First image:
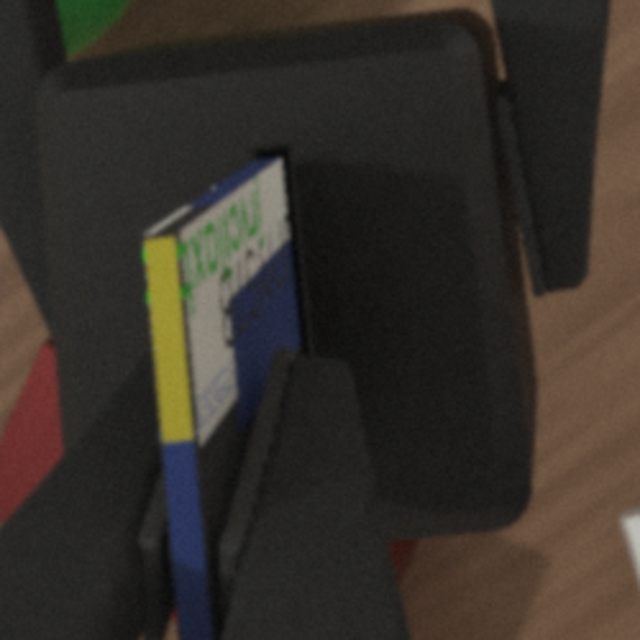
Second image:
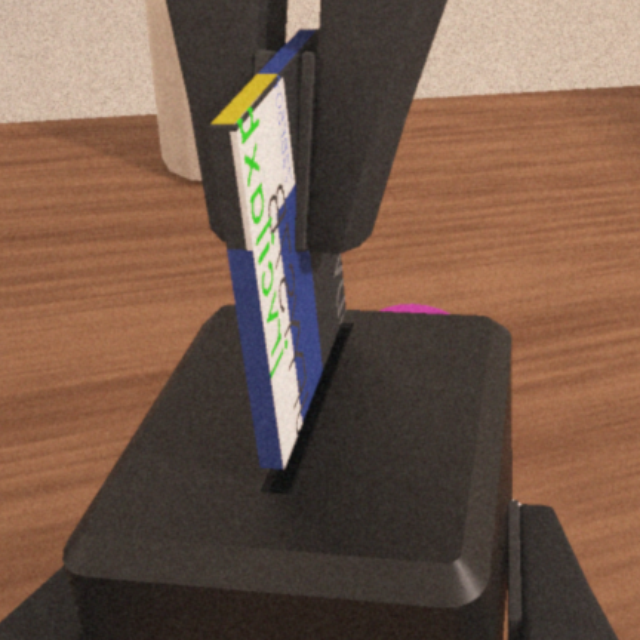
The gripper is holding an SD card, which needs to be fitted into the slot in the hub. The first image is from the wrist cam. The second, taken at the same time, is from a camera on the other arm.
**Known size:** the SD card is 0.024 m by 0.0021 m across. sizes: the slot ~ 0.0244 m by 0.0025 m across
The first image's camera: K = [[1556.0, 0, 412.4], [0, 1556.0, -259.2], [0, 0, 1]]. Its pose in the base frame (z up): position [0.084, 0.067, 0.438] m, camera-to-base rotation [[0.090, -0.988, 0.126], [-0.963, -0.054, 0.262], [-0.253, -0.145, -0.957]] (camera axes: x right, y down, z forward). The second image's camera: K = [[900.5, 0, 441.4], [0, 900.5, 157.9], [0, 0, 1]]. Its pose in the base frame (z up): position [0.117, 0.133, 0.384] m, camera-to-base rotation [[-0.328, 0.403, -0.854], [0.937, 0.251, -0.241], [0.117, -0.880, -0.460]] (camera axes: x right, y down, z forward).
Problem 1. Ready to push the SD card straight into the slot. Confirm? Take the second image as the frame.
Yes. It's lined up and straight, so slide it straight in.

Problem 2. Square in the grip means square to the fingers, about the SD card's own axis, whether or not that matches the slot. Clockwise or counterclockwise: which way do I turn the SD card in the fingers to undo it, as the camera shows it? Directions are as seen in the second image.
clockwise

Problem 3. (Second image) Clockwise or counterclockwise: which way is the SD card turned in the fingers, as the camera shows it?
counterclockwise

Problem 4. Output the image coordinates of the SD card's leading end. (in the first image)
(284, 324)

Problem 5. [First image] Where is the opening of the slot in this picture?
(288, 315)

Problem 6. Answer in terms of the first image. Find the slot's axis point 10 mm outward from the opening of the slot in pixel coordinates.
(262, 349)

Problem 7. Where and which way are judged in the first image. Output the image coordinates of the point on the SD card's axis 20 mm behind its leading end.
(227, 400)

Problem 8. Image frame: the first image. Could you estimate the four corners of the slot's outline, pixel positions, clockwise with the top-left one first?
(255, 152), (287, 149), (322, 484), (288, 487)

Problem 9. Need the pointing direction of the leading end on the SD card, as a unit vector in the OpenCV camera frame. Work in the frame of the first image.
[0.10, 0.13, 0.99]

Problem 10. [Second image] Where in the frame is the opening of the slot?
(310, 396)

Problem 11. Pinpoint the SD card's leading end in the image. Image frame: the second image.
(308, 380)

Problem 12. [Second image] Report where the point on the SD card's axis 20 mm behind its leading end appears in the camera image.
(287, 198)

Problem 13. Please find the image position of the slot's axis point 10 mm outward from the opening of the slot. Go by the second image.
(300, 311)

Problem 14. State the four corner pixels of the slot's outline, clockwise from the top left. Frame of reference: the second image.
(327, 323), (349, 324), (287, 490), (259, 488)

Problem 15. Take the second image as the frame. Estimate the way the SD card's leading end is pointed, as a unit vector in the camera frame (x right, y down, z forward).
[0.03, 0.91, 0.42]

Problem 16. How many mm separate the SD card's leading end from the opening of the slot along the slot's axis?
1.8 mm

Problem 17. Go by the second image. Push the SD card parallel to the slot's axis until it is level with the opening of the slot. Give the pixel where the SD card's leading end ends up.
(310, 395)

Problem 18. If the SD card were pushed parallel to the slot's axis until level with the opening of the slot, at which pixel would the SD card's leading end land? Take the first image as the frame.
(288, 318)
